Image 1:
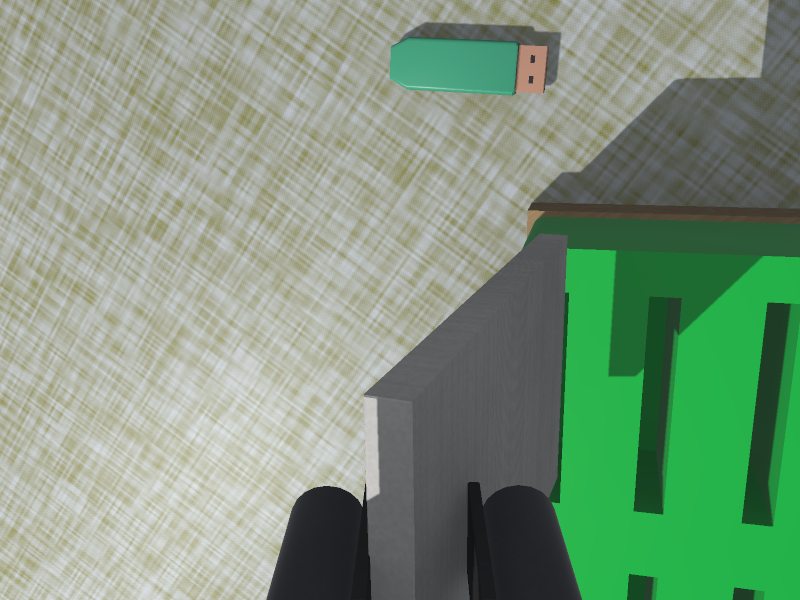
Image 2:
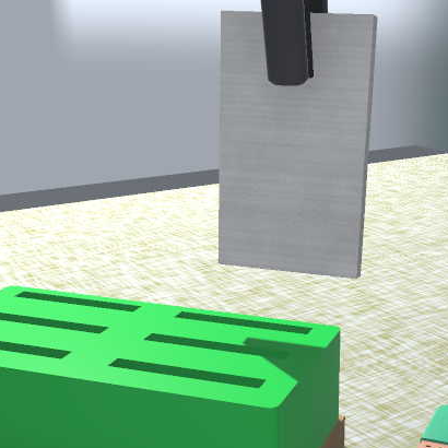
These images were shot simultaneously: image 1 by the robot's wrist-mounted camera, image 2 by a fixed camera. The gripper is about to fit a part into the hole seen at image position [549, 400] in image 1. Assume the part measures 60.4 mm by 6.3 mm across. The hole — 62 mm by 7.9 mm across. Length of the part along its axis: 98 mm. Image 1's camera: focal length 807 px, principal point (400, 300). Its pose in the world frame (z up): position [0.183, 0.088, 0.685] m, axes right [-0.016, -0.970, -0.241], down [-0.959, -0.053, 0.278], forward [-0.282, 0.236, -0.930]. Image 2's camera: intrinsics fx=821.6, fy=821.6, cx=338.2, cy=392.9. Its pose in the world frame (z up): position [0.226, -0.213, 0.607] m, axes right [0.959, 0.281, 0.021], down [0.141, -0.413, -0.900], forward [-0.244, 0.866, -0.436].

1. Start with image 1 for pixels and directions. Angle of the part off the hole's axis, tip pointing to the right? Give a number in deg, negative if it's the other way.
7.7
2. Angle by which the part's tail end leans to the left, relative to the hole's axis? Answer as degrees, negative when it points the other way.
7.7
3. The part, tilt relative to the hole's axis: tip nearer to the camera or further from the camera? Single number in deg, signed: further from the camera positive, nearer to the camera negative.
-1.1
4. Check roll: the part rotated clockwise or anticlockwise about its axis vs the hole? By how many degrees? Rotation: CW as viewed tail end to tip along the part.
0.0°
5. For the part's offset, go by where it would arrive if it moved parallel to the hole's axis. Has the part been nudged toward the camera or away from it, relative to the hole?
Toward it
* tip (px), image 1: (549, 360)
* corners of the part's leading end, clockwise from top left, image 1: (539, 233), (567, 235), (557, 477), (532, 473)
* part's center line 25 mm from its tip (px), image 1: (524, 400)
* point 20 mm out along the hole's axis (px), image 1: (544, 432)
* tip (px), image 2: (288, 270)
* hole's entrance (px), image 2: (242, 322)
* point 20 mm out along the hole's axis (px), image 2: (241, 278)
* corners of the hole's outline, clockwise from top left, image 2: (173, 317), (181, 311), (312, 328), (307, 334)
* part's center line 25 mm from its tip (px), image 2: (290, 209)
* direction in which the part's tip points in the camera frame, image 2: [-0.06, 0.95, 0.31]
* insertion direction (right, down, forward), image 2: [-0.02, 0.90, 0.44]
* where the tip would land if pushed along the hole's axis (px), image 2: (288, 329)
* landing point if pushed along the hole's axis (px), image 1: (555, 325)
